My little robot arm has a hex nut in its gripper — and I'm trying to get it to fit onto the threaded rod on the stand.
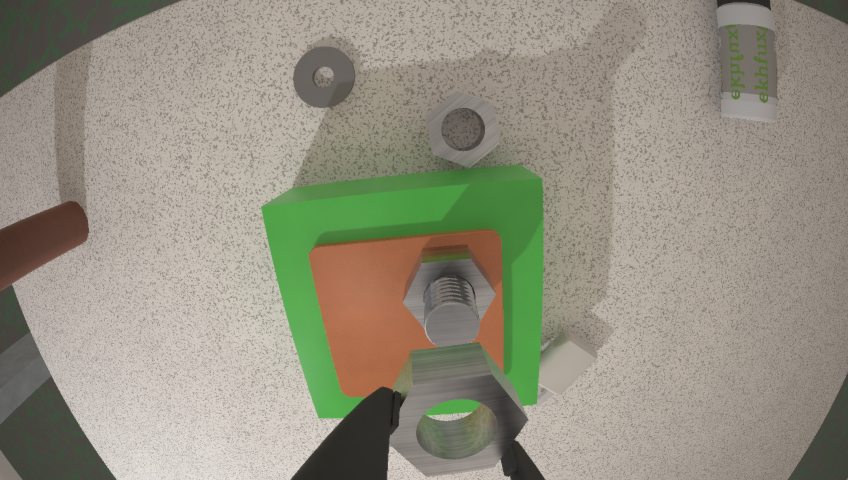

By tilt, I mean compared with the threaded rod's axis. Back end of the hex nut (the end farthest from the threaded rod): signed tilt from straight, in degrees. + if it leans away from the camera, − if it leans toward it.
-5°
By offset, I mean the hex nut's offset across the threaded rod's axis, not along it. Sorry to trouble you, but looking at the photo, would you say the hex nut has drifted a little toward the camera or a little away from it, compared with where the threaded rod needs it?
away
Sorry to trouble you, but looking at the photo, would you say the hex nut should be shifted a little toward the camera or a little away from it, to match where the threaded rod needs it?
toward
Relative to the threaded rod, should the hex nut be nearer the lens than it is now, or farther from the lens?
Nearer
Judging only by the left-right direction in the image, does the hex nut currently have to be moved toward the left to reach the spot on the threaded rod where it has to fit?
No
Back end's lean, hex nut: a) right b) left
a
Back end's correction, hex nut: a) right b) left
b
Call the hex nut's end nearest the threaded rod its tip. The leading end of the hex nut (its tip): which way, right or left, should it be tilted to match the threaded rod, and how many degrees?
Right, 4°
